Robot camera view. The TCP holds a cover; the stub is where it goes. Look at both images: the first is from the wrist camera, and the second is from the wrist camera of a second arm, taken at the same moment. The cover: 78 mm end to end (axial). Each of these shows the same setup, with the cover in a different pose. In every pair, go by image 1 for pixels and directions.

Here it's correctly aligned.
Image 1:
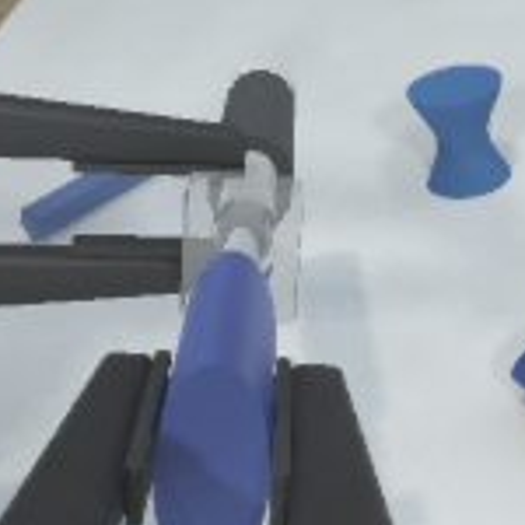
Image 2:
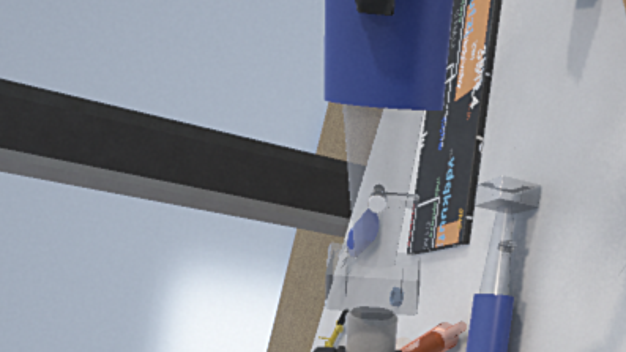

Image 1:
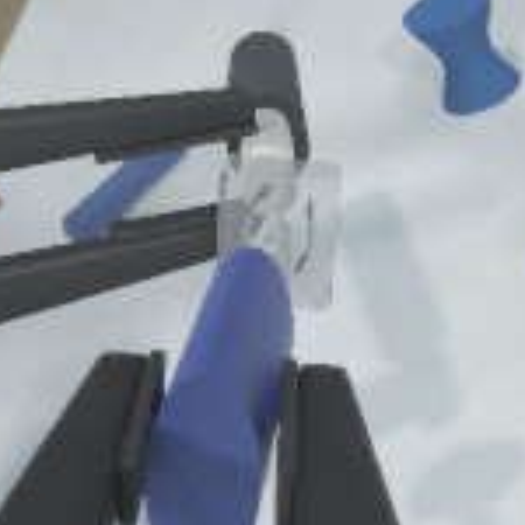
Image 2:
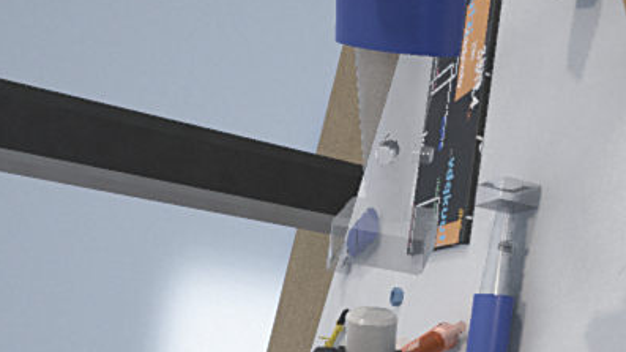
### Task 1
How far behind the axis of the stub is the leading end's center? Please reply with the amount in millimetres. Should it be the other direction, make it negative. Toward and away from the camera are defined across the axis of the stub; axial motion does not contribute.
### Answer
2

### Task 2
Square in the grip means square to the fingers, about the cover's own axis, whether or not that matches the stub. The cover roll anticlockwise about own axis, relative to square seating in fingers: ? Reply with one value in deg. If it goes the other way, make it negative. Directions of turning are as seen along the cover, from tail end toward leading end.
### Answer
0

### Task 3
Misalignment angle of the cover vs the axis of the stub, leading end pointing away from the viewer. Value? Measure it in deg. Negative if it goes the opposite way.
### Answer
-1

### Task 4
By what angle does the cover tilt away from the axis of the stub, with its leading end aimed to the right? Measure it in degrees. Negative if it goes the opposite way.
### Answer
7
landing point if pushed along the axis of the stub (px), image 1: (279, 193)
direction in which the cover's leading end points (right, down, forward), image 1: [0.09, -0.37, 0.93]

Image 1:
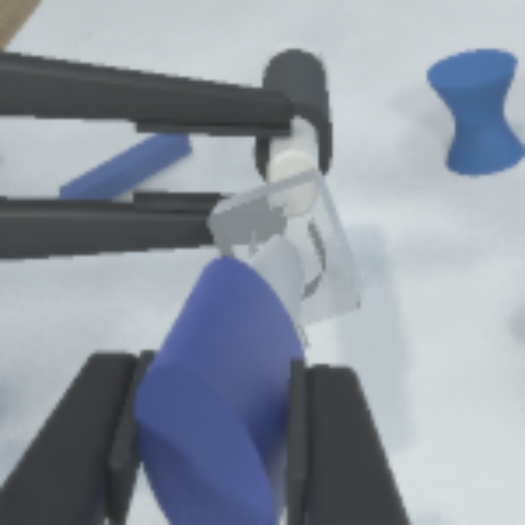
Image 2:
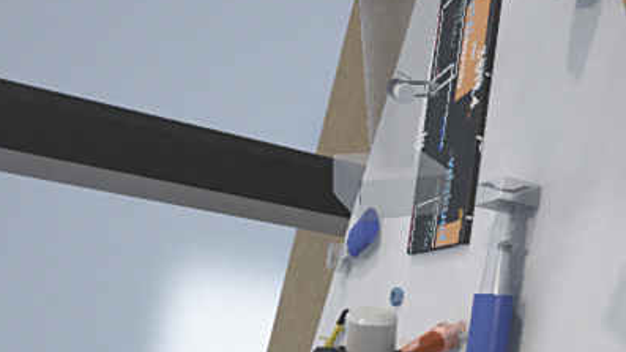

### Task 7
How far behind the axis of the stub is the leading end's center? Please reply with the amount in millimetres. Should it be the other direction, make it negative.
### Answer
2

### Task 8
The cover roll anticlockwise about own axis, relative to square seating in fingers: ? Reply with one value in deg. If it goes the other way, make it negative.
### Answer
25

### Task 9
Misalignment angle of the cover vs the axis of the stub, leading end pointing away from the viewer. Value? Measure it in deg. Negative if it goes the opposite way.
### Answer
1

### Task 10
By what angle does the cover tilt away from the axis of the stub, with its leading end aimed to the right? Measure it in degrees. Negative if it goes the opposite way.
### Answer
6
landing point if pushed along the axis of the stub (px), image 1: (291, 199)
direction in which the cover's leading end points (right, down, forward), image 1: [0.11, -0.31, 0.94]

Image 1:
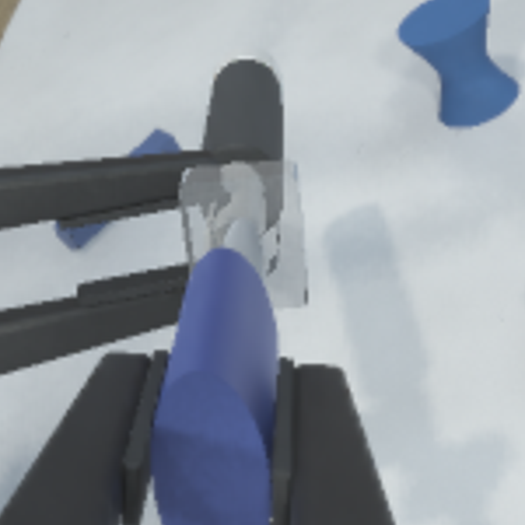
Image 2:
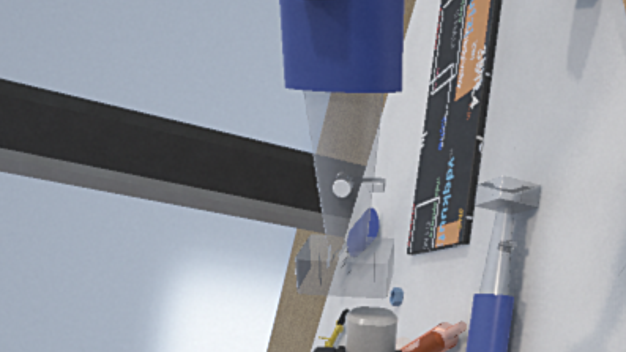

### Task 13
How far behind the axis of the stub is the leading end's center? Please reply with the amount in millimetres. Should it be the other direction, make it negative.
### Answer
-7

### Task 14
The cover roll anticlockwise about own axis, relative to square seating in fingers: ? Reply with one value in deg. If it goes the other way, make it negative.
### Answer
9

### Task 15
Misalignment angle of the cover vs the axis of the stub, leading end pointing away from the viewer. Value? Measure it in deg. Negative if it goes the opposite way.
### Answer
3

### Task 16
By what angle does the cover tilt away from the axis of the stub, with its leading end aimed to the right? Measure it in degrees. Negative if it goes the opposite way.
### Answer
1
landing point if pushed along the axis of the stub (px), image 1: (247, 213)
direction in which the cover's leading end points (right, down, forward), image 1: [0.01, -0.35, 0.94]
